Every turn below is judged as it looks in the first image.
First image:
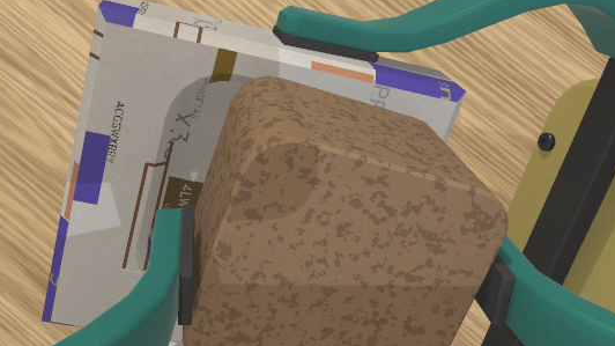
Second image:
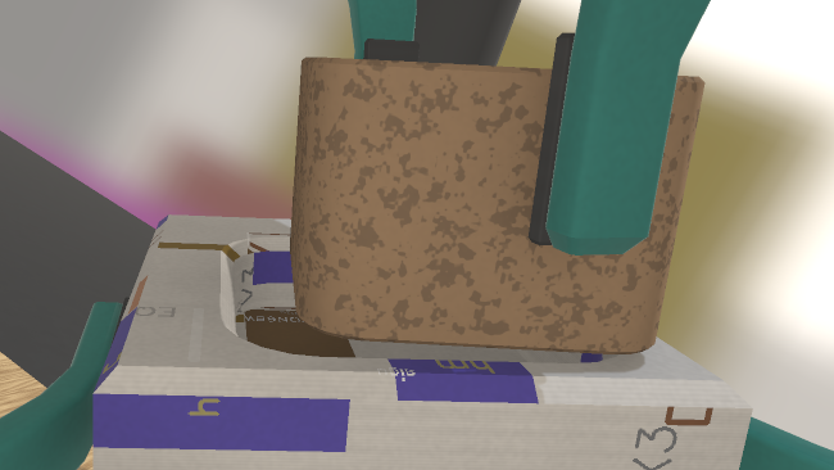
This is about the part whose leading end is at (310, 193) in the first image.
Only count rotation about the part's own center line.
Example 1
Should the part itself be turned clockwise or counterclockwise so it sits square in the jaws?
Counterclockwise

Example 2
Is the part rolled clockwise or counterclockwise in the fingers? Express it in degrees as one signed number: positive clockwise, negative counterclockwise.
15
